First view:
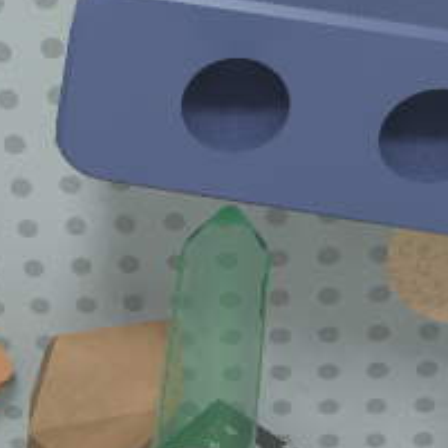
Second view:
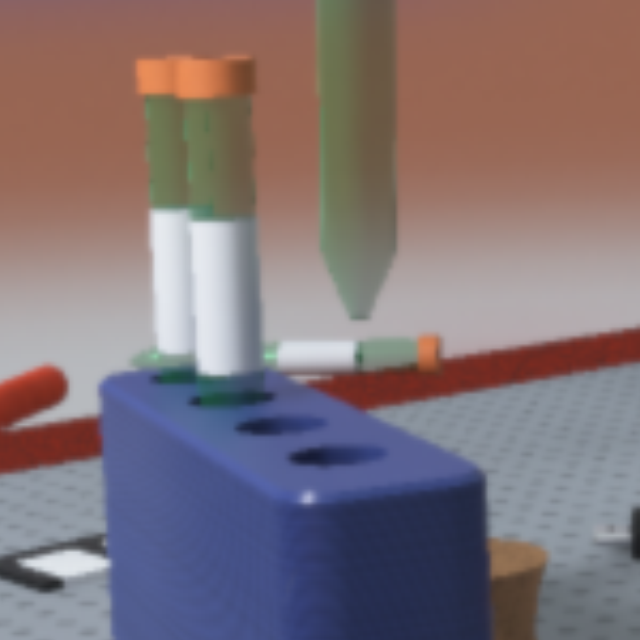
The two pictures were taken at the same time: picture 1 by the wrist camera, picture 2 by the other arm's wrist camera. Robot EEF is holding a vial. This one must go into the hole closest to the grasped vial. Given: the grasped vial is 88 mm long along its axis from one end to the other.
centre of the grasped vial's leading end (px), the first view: [230, 213]
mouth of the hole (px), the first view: [235, 106]
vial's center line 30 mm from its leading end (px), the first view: [209, 389]
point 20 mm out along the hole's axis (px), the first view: [230, 199]
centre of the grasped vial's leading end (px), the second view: [359, 318]
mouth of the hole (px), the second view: [337, 455]
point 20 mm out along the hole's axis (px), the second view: [330, 296]
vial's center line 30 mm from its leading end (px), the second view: [357, 79]
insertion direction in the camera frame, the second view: [0.04, 1.00, 0.06]
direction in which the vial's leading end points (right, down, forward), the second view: [0.00, 1.00, 0.09]
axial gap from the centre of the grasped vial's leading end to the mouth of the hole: 16.7 mm
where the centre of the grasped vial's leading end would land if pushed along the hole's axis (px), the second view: [365, 450]
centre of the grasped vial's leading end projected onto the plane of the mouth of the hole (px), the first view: [233, 135]
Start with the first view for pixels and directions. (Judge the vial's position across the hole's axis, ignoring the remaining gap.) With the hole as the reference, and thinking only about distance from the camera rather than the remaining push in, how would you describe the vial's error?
Further from the camera than the target
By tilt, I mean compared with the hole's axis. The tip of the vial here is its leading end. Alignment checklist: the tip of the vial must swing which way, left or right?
left
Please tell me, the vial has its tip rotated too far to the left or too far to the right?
Too far to the right.
